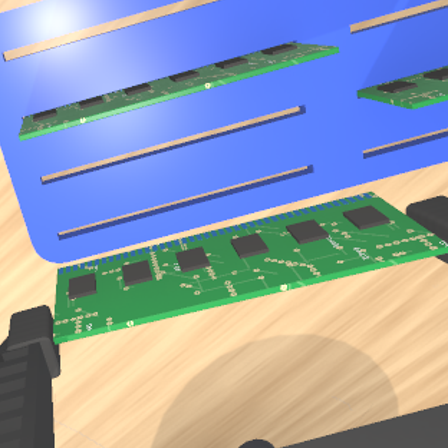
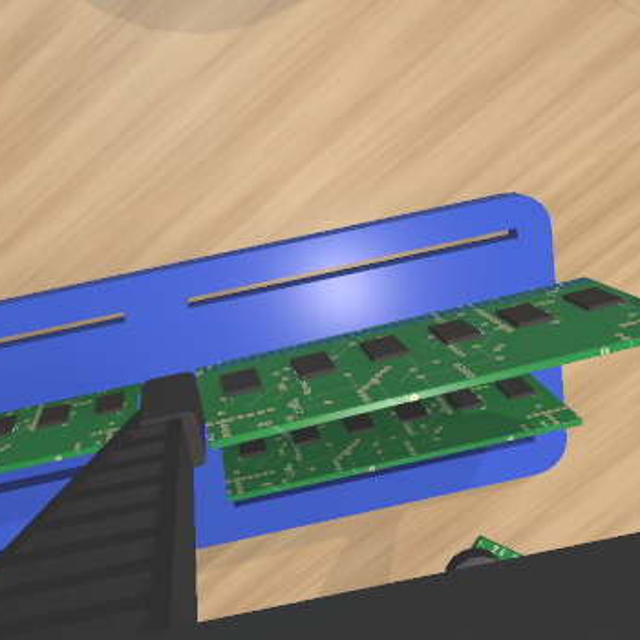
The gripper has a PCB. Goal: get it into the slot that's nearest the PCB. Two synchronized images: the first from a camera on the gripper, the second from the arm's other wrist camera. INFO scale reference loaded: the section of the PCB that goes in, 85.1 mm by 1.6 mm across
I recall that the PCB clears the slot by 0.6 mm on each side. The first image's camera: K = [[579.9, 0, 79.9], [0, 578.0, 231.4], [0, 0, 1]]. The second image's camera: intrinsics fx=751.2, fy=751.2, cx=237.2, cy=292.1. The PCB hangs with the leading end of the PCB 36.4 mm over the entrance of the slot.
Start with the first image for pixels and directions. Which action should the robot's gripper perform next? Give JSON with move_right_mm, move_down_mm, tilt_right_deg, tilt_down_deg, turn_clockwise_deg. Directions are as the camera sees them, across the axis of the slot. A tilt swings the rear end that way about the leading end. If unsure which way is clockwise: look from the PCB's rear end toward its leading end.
{"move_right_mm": 0.7, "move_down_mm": 2.6, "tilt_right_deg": 2, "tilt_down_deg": -3, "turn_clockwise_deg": 0}
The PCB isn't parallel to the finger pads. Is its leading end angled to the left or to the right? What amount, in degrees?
Right, 4.2°
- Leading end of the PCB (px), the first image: (210, 233)
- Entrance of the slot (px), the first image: (184, 203)
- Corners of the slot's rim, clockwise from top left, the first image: (59, 232), (310, 165), (311, 173), (61, 239)
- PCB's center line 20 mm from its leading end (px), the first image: (228, 266)
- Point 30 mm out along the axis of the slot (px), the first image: (206, 234)
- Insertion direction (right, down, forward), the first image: [-0.04, -0.34, 0.94]
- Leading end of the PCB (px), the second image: (393, 325)
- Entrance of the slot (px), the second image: (352, 268)
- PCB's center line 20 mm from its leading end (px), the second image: (428, 355)
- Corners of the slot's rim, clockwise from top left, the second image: (189, 297), (513, 228), (514, 239), (191, 308)
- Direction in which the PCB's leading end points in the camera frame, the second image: [-0.12, -0.24, 0.96]
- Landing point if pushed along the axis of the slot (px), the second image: (354, 278)
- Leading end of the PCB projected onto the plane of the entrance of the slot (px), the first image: (182, 195)
